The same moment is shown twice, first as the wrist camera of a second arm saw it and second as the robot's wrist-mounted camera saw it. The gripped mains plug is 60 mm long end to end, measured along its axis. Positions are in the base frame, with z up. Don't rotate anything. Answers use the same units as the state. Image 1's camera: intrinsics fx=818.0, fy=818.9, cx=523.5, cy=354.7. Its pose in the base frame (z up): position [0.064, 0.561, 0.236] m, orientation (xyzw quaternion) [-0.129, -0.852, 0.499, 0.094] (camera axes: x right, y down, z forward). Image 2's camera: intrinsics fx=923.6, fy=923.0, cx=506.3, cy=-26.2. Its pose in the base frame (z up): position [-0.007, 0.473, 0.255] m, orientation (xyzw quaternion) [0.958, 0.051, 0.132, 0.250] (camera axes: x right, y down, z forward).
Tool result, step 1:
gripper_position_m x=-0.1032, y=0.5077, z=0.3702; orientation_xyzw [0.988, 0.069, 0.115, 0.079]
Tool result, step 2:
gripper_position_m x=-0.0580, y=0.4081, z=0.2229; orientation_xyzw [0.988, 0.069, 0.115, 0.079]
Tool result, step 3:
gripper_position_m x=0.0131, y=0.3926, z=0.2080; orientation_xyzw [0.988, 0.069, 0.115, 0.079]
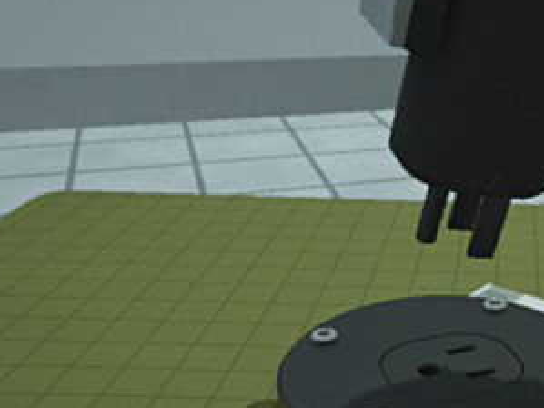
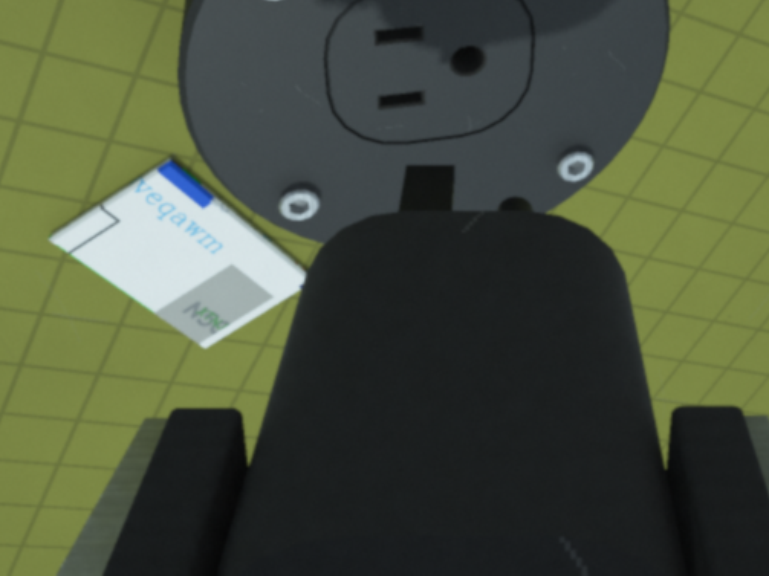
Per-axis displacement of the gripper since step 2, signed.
x=0.0711, y=-0.0155, z=-0.0149
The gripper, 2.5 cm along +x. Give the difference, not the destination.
x=0.0250, y=0.0000, z=0.0000
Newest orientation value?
[0.988, 0.069, 0.115, 0.079]
